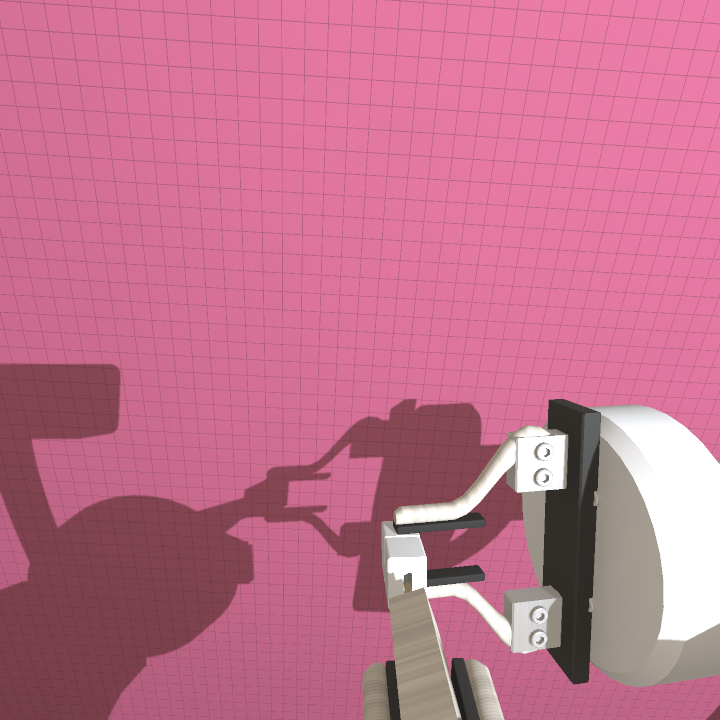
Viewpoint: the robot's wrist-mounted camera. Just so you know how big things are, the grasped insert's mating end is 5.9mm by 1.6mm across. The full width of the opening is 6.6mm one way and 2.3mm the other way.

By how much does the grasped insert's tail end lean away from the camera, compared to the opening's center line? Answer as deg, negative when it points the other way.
-5.9
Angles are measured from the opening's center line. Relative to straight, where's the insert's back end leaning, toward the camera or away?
It's leaning toward the camera.
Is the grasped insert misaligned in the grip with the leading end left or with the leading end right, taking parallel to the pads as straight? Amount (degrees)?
2.1 deg right
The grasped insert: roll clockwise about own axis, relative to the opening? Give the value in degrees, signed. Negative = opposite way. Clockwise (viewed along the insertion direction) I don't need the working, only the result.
-17.5
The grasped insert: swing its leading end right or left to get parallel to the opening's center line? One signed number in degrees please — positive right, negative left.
-0.9
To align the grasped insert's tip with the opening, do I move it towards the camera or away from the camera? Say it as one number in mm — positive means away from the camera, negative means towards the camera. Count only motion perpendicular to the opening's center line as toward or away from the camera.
0
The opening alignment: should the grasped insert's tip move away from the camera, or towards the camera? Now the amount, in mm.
0 mm
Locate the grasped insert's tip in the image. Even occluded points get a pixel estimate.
x=409, y=592
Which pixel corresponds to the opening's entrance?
x=407, y=583
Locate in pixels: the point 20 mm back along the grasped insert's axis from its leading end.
x=417, y=635
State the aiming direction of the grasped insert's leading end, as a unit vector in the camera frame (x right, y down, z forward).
[0.01, -0.03, 1.00]
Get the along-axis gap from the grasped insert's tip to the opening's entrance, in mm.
3
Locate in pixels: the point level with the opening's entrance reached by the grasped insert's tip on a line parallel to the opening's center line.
x=407, y=585
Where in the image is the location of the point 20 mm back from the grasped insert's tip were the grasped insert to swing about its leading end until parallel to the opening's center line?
x=420, y=643
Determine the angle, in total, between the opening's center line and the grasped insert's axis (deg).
6.0
